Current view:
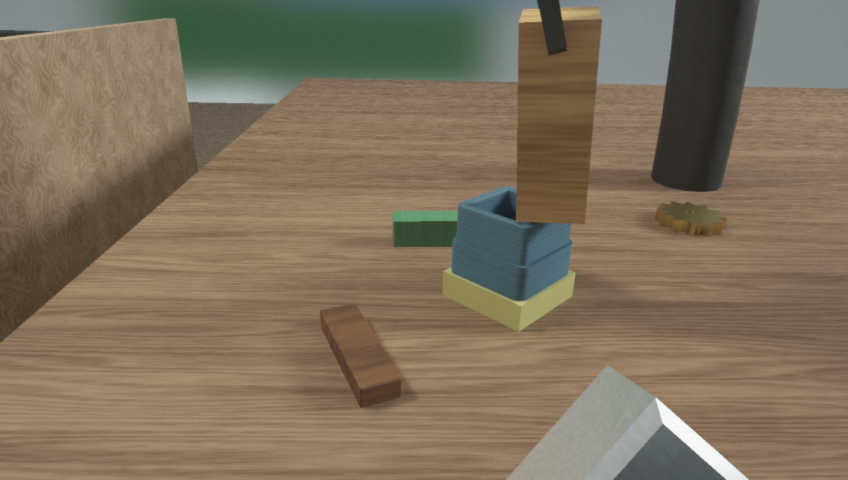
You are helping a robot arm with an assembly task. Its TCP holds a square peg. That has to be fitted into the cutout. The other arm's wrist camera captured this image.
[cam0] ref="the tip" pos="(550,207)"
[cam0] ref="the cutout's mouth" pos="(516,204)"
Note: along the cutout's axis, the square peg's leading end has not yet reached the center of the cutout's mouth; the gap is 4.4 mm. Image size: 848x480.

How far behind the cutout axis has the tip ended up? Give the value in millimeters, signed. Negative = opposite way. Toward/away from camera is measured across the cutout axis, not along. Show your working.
Tip at (550,207), cutout at (516,204)
Gap along the axis ≈ 4.4 mm
Pushed straight in, it lands at (549,215)
Its miss has a component of 7.2 px toward the viewer
Scale that way ≈ 0.64 px/mm
Offset = 7.2 / 0.64 = 11.2 mm
Answer: -11.2
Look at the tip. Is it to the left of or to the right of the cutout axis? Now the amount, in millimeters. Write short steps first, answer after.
Tip at (550,207), cutout at (516,204)
Gap along the axis ≈ 4.4 mm
Pushed straight in, it lands at (549,215)
Its miss has a component of 34.3 px to the right
Scale that way ≈ 1.87 px/mm
Offset = 34.3 / 1.87 = 18.3 mm
Answer: right, 18.3 mm
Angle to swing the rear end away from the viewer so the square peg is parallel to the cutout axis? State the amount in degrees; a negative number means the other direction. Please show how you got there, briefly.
If it were straight, the square peg would be seen about 70° from end-on
It's seen about 63° from end-on
Its rear end leans 70 - 63 = 7° toward the viewer, so its tip points away from the viewer
Answer: 7
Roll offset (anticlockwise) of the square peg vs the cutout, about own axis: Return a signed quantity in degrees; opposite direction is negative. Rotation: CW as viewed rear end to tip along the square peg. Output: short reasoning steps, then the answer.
Across its tip, its midline runs from (518,206) to (583,208)
Matched to the cutout, that would run from (523,199) to (579,216)
So it's rolled about 32° anticlockwise
Answer: 32
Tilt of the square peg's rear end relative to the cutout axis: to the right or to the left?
left
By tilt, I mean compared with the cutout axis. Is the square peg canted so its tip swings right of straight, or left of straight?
Right
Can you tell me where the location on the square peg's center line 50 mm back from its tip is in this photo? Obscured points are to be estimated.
(554,115)
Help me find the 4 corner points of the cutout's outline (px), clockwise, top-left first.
(468,203), (508,188), (564,205), (524,223)
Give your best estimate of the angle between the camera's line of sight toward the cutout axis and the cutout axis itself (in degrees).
70 degrees
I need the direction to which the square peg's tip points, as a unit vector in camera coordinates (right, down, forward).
[0.07, 0.86, 0.51]
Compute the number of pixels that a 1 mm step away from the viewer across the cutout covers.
0.6
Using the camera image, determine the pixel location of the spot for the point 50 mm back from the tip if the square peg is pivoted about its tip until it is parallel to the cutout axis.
(562,112)
